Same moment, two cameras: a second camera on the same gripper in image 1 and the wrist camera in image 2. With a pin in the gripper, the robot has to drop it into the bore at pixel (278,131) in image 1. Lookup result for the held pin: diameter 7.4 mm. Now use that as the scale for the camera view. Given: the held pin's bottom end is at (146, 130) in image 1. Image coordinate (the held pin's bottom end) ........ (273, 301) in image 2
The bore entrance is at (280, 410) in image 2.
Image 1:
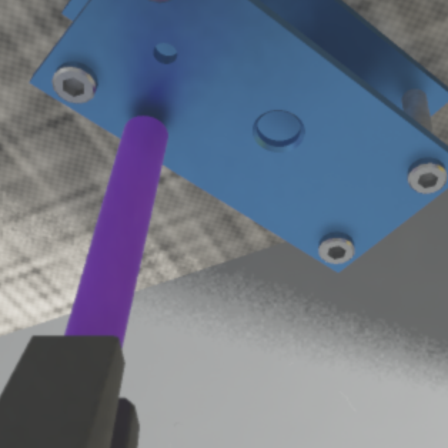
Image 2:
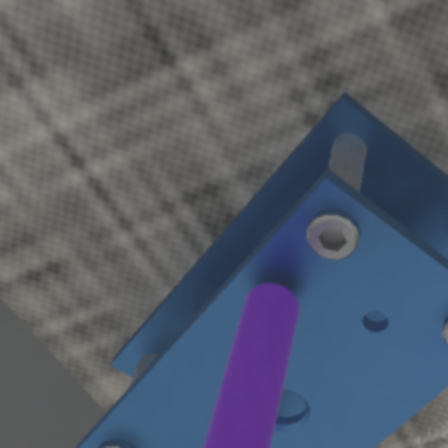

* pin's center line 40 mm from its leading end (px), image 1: (100, 315)
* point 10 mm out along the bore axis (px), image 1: (276, 169)
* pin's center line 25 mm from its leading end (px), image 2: (242, 427)
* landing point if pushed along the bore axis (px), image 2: (275, 294)
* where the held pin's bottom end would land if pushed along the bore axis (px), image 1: (148, 124)
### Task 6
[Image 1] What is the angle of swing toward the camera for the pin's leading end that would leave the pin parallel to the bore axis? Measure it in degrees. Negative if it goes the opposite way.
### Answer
0.0
